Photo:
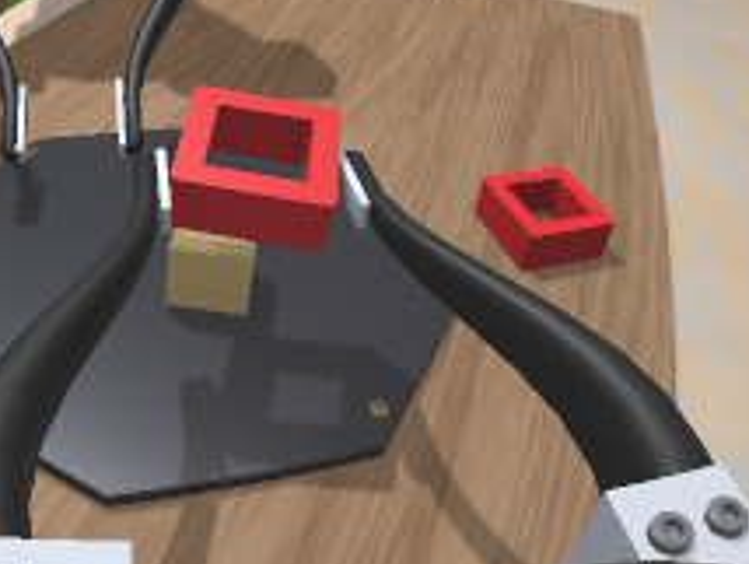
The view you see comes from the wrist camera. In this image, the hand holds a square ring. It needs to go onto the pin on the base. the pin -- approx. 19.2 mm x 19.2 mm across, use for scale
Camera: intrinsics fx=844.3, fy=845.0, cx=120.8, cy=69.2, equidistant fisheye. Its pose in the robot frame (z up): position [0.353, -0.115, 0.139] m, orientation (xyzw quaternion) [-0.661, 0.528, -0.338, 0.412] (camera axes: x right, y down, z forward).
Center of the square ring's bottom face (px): (252, 188)
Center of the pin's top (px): (217, 221)
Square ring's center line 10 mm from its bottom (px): (259, 150)
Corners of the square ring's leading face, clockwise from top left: (191, 130), (329, 155), (323, 254), (163, 226)
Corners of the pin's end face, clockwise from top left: (189, 199), (252, 207), (246, 245), (179, 236)
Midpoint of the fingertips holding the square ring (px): (249, 160)
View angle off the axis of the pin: 54°
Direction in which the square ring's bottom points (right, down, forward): [-0.04, 0.83, 0.56]
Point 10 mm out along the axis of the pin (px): (220, 185)
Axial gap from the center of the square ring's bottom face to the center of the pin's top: 20 mm
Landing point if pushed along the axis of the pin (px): (243, 266)
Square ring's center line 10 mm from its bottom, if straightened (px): (257, 146)
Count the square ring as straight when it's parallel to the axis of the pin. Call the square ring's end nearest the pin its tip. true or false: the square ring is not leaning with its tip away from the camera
false
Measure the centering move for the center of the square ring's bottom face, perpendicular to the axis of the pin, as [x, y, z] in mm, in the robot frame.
[15.2, 7.7, 0.0]
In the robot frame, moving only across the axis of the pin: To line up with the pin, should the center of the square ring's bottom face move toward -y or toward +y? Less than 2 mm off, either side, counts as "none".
+y
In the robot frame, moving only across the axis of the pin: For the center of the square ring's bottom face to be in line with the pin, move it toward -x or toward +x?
+x
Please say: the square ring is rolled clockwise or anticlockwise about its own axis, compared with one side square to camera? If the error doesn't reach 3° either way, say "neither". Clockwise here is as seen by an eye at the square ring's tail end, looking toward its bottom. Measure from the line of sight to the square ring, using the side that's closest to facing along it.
neither
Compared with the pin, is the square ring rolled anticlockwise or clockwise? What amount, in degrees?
Clockwise, 1°
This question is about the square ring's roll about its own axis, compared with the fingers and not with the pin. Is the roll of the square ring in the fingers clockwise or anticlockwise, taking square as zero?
Clockwise
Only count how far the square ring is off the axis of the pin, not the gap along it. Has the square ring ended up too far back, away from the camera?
No
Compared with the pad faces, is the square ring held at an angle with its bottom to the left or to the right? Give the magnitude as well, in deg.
Left, 3°
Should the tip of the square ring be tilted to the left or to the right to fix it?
The tip should be tilted to the right.
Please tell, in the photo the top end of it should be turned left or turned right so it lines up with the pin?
left
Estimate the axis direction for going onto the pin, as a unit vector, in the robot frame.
[0.00, 0.00, -1.00]
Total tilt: 8°
